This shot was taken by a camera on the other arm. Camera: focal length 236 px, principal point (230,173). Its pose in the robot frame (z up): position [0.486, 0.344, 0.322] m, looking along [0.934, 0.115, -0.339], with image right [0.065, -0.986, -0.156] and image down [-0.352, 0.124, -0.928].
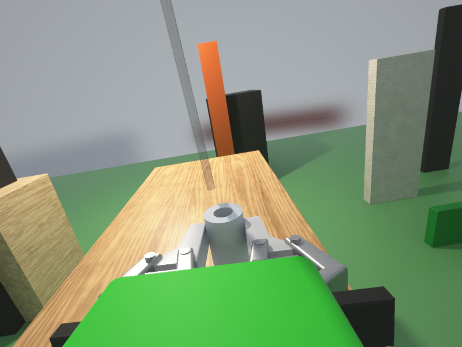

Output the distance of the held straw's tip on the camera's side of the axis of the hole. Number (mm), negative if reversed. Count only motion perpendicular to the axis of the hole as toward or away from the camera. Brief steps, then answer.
Tip at (211,188), hole at (223,212)
Gap along the axis ≈ 0.9 mm
Pushed straight in, it lands at (211,189)
Its miss has a component of 23.9 px away from the camera
Scale that way ≈ 0.7 px/mm
Offset = 23.9 / 0.7 = 34.1 mm
So: -34.1

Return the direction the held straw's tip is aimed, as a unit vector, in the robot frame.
[0.03, -0.03, -1.00]

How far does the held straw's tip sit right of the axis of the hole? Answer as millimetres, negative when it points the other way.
-4.6

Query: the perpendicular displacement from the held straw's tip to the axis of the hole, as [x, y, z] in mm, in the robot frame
[-32.6, -11.4, -0.3]

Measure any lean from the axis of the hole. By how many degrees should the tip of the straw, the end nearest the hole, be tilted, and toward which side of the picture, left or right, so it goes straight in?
3° to the left

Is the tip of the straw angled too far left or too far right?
Too far right

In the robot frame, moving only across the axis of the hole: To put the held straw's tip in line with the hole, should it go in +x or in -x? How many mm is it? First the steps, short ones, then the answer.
Move right ≈ 4.6 mm, along [0.20, -0.98, -0.02]
Move away from the camera ≈ -34.2 mm, along [0.98, 0.20, 0.01]
x: 4.6 × 0.2 + -34.2 × 0.98 = -32.6 mm
So: -x, 32.6 mm

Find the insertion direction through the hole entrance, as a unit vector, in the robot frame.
[0.00, 0.02, -1.00]

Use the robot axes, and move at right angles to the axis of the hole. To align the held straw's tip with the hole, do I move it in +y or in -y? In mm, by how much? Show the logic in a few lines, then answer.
Move right ≈ 4.6 mm, along [0.20, -0.98, -0.02]
Move away from the camera ≈ -34.2 mm, along [0.98, 0.20, 0.01]
y: 4.6 × -0.98 + -34.2 × 0.2 = -11.3 mm
So: -y, 11.3 mm

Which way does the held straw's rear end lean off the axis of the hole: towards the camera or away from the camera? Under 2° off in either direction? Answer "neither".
neither

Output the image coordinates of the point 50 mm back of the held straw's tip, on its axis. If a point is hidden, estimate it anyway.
(193,115)

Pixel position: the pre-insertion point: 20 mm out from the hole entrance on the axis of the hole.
(217,179)

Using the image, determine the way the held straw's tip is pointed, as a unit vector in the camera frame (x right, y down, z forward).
[0.19, 0.91, 0.37]

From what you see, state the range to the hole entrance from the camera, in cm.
13.3 cm

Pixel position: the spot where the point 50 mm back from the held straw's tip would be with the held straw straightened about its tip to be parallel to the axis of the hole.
(197,115)

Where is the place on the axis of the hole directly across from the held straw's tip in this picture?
(222,210)
